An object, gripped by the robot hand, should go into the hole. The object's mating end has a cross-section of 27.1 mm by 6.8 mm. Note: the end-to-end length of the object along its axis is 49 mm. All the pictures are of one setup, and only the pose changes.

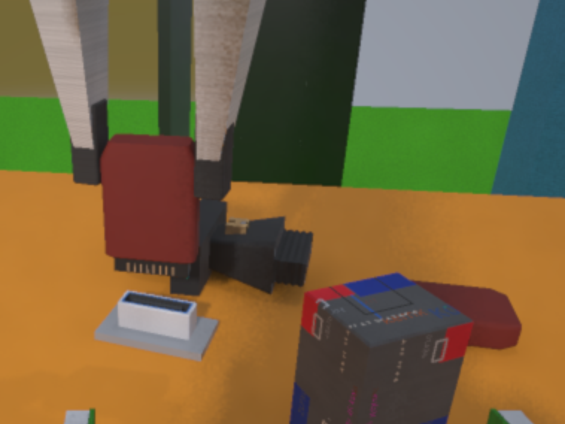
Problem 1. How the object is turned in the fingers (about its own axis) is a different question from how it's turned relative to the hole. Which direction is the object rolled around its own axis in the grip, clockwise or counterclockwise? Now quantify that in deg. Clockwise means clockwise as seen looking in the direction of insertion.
9.1° counterclockwise
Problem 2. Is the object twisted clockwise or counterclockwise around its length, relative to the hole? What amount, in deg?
9.1° counterclockwise
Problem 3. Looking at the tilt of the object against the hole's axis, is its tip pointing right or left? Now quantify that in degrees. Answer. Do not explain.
0.0°
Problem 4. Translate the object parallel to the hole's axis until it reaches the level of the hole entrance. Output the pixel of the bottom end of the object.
[153, 328]

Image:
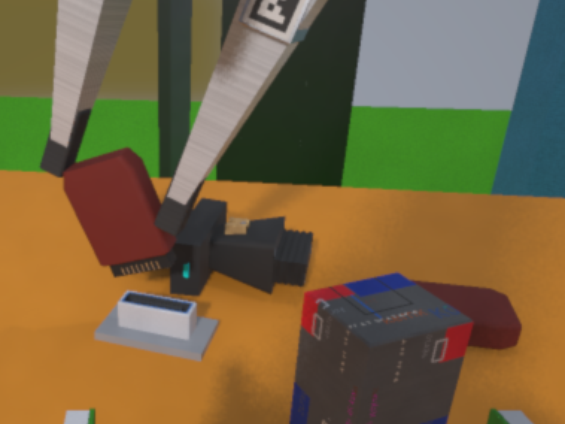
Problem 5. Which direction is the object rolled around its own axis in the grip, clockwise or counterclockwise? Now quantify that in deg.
5.1° counterclockwise
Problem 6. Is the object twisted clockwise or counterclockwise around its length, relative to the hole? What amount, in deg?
0.0°
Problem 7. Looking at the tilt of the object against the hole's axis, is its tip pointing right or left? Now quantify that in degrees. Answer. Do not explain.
21.4° right
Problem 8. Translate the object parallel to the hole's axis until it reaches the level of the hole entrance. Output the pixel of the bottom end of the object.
[145, 297]

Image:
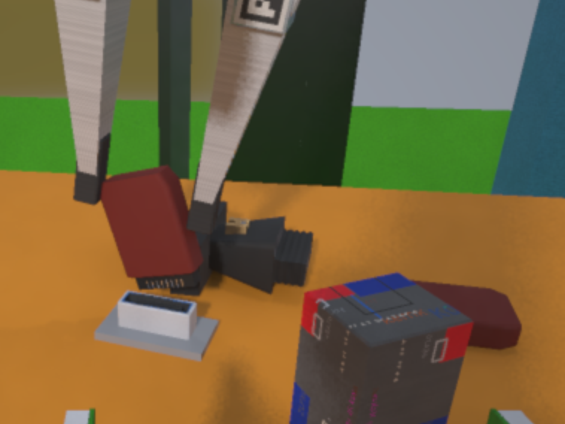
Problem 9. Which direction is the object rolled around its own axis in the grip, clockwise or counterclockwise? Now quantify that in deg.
11.1° clockwise
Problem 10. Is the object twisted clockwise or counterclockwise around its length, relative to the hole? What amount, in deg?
6.0° clockwise
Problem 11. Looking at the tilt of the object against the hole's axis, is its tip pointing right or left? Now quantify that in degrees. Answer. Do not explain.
16.2° right
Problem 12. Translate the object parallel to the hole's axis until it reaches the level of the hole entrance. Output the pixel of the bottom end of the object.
[169, 294]

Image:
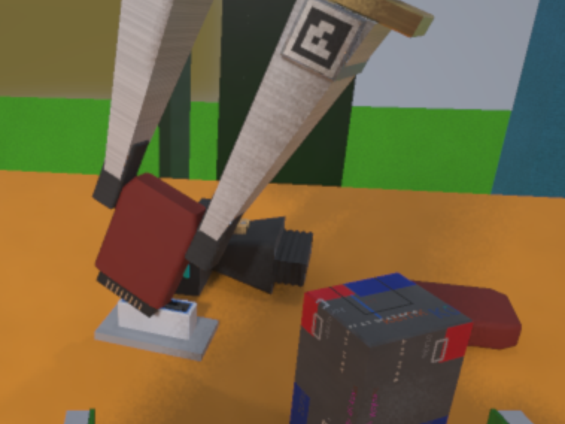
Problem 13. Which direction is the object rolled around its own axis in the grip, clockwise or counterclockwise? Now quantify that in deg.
0.0°
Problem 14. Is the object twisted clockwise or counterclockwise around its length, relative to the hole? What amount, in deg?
10.1° clockwise
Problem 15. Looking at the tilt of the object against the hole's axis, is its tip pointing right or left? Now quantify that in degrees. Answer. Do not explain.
20.7° left
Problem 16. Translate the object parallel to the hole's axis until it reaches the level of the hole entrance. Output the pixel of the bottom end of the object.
[126, 310]

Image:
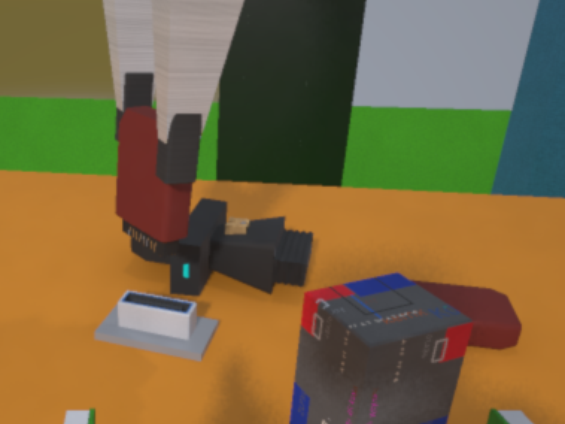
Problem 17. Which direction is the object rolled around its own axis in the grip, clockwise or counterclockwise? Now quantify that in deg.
16.0° counterclockwise
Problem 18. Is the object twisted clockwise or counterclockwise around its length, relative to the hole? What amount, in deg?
32.4° clockwise
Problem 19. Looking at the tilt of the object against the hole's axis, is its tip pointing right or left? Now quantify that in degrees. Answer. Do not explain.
4.6° left
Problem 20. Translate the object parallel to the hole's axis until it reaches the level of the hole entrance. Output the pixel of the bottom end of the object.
[149, 307]
